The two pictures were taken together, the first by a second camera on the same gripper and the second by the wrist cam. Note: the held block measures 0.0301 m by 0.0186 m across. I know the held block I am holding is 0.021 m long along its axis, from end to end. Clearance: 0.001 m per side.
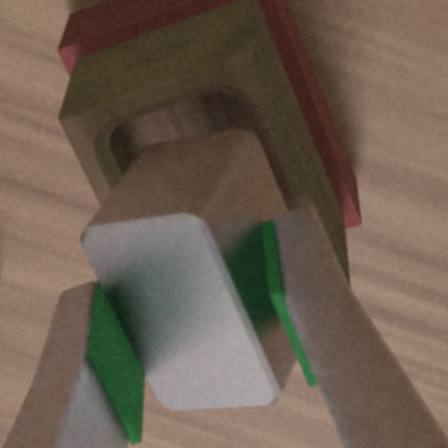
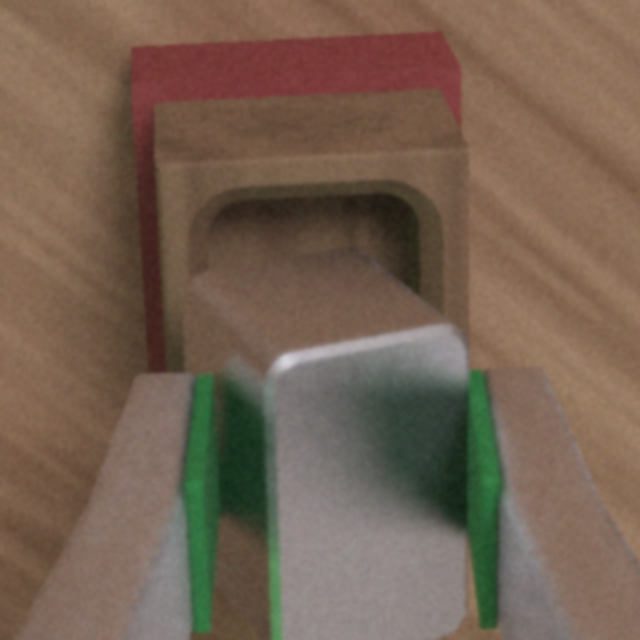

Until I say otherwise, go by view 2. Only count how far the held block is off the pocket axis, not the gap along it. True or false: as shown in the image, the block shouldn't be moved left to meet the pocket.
True
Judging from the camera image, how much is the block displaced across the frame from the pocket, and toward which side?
4.5 mm toward the left
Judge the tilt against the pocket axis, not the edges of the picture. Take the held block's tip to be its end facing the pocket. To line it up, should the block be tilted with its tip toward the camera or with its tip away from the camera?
Tilt it 3.6° with its tip away from the camera.
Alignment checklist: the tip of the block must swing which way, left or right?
right
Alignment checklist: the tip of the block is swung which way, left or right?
left
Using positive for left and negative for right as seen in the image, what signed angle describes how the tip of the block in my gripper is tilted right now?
18.1°
